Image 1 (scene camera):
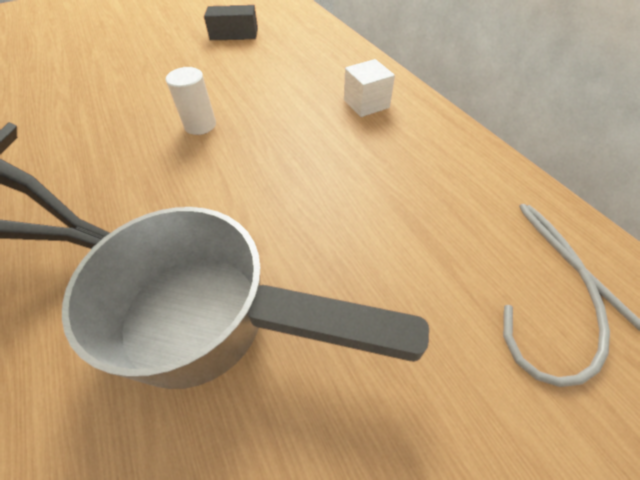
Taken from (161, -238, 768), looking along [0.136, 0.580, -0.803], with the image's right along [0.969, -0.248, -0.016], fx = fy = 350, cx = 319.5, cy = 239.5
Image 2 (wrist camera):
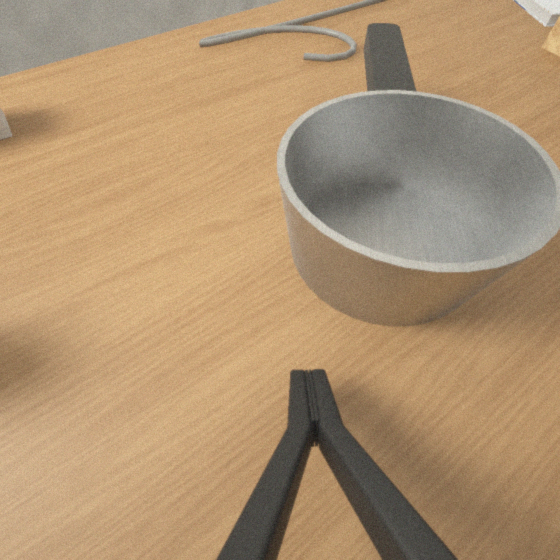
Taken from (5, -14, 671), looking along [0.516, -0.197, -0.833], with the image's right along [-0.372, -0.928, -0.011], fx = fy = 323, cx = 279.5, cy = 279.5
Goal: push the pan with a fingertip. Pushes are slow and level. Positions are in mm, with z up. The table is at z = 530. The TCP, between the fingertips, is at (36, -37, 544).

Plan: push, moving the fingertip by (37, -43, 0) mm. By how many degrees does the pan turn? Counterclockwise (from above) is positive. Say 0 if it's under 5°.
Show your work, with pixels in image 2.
The push goes from (307, 381) to (357, 274).
In image 2, it goes mostly up.
The center of mass is at (390, 206). Projected to the push's height, it's at (386, 217).
The push's line passes through the center of mass.
Pushing up, through the center of mass, slides it with almost no turn.
Answer: 0

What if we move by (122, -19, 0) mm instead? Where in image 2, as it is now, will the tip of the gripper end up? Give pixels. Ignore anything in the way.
(251, 179)

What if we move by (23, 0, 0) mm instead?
(285, 332)

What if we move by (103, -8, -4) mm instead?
(245, 208)

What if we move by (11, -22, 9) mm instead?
(347, 328)
